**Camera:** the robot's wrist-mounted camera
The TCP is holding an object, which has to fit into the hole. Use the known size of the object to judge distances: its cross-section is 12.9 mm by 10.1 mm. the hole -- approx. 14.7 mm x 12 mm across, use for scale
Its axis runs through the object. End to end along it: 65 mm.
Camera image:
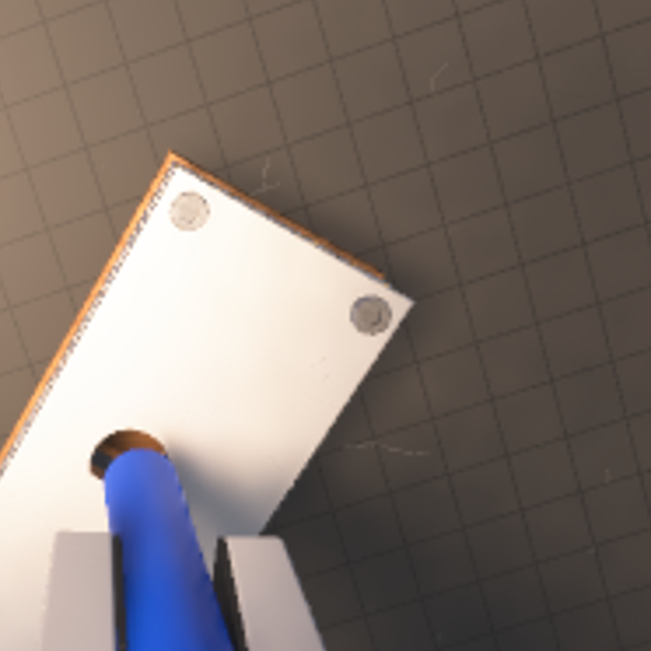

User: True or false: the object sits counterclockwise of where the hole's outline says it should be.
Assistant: True.
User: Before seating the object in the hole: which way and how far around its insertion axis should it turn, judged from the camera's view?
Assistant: clockwise 27°
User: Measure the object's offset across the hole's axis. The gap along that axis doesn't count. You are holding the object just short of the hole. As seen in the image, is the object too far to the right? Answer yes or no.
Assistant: Yes
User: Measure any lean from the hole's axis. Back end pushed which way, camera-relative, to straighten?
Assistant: Toward the camera.
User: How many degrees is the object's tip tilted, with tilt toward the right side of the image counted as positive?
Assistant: -5°
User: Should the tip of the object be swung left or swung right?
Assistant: It should be swung right.
